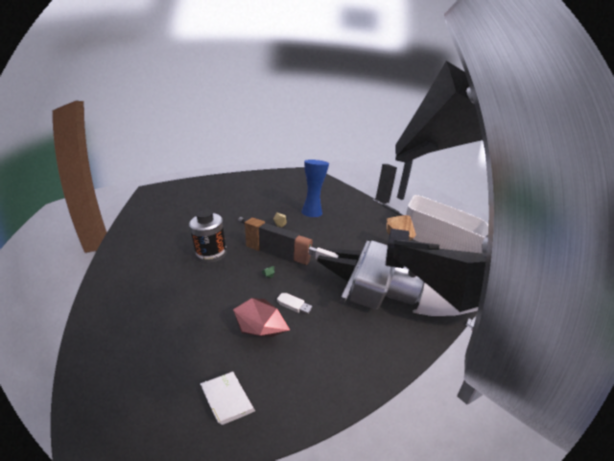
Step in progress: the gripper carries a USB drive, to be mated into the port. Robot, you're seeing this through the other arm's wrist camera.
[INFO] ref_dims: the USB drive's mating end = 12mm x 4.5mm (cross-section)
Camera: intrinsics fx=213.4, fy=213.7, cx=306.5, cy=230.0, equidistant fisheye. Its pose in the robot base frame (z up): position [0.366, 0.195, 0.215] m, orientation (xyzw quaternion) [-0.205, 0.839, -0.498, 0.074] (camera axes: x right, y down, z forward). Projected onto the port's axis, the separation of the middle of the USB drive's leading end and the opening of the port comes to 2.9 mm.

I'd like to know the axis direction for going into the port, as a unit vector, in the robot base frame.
[1.00, 0.00, 0.00]
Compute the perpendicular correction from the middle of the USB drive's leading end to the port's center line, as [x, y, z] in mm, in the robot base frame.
[0.0, -7.8, -0.2]
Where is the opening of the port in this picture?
(309, 247)
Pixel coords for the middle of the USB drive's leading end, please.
(309, 250)
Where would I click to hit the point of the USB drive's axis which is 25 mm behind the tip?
(324, 256)
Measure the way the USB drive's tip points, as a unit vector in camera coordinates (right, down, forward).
[-0.89, -0.28, 0.35]
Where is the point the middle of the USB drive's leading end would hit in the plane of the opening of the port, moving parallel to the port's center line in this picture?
(307, 250)
